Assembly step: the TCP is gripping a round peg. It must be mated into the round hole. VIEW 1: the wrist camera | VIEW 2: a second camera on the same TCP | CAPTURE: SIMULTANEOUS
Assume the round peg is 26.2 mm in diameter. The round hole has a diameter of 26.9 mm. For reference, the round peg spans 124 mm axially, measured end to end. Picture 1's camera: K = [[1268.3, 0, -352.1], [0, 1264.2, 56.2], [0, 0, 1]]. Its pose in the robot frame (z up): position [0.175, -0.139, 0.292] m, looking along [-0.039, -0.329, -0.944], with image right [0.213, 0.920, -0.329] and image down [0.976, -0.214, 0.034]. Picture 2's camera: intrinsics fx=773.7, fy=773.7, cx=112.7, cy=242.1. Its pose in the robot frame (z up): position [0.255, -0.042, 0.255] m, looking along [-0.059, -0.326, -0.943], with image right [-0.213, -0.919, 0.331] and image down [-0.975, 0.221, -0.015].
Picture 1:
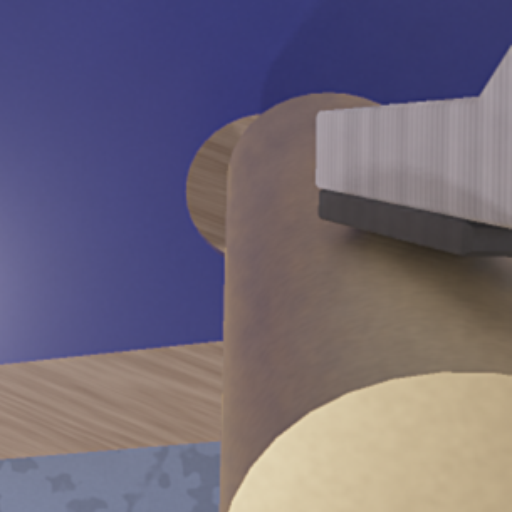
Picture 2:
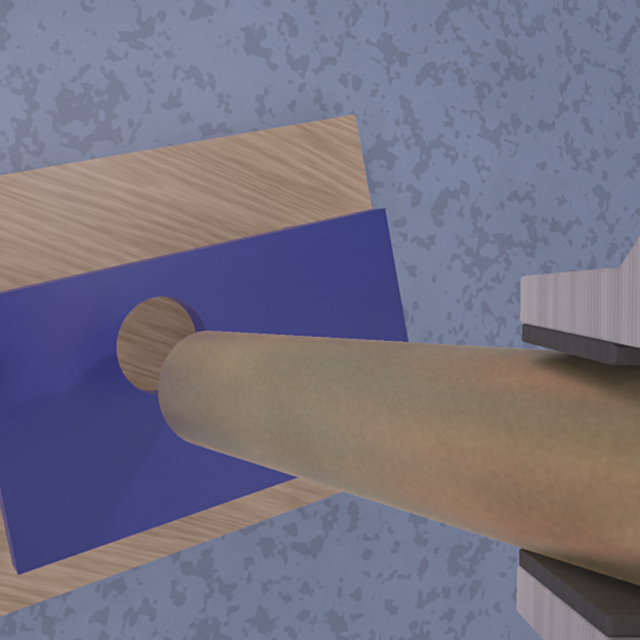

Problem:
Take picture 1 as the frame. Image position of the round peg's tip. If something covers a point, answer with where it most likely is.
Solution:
[329, 184]
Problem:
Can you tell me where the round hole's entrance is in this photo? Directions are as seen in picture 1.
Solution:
[273, 193]
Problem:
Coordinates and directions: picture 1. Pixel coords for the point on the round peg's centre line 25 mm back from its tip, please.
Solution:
[343, 221]
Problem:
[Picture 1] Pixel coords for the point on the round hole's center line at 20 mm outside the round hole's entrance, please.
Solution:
[291, 211]
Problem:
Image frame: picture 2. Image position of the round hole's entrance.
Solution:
[162, 345]
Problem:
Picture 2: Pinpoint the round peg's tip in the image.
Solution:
[208, 387]
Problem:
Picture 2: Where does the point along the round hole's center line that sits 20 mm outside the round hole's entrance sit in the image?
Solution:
[194, 354]
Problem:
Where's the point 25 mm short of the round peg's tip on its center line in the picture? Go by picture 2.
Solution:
[273, 399]
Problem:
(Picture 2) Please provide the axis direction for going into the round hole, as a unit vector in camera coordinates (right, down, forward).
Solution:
[-0.33, 0.01, 0.94]
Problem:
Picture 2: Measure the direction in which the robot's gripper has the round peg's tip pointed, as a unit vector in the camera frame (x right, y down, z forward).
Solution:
[-0.42, 0.07, 0.91]
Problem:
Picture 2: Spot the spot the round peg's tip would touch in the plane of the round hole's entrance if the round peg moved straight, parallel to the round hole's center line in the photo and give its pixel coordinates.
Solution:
[153, 367]
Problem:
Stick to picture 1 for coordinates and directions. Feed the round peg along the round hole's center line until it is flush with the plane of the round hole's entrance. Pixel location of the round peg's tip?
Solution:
[293, 158]
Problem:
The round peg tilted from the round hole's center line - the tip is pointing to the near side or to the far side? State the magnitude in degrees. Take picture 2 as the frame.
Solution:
4° to the near side
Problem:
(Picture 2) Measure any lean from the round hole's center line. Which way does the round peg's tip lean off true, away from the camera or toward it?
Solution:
Toward
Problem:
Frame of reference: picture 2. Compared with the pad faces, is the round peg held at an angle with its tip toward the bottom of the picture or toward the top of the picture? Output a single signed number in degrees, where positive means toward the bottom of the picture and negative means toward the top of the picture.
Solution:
5
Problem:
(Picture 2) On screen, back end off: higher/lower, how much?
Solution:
Higher, 5°
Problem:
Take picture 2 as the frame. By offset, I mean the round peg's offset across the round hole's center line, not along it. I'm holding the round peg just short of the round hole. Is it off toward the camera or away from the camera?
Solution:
It's off toward the camera.
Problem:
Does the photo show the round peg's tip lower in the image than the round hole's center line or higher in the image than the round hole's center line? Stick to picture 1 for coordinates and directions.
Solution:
higher
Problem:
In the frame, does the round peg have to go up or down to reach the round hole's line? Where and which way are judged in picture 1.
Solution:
It has to go down in the frame.
